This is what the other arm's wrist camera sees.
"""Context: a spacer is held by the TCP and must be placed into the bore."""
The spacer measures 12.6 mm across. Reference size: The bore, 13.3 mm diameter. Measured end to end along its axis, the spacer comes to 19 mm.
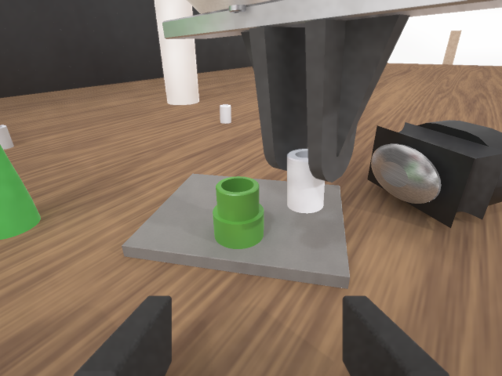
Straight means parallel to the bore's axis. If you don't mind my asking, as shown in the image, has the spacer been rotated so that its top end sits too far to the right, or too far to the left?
Its top end sits 2.6° too far to the left.
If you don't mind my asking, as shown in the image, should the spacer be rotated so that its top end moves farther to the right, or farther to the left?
Its top end should move 2.6° farther to the right.
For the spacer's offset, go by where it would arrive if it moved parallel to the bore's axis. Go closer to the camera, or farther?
Farther.
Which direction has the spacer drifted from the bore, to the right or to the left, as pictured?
It has drifted to the right.
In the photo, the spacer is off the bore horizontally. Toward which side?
The right side
